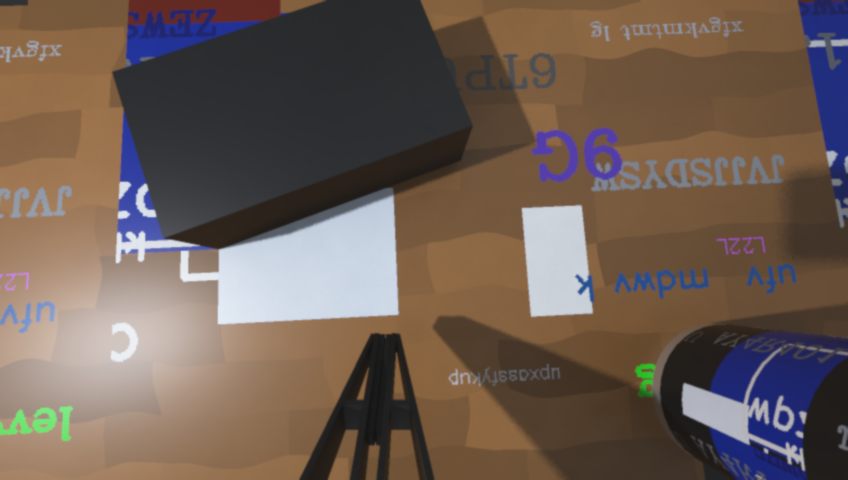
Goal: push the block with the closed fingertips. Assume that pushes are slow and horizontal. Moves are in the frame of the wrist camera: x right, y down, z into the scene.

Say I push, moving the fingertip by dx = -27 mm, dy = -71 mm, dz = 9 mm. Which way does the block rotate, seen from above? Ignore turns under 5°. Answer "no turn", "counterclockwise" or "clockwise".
no turn

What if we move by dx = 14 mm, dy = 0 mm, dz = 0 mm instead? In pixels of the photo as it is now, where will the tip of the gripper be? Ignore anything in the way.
(428, 339)

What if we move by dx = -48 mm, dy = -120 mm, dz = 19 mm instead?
(261, 5)

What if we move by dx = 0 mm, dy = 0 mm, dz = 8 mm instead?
(388, 333)

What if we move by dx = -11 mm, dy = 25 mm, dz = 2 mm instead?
(353, 414)

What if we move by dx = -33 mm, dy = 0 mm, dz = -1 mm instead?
(282, 339)

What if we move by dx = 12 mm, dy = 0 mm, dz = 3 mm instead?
(421, 337)

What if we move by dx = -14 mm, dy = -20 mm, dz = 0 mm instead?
(342, 277)
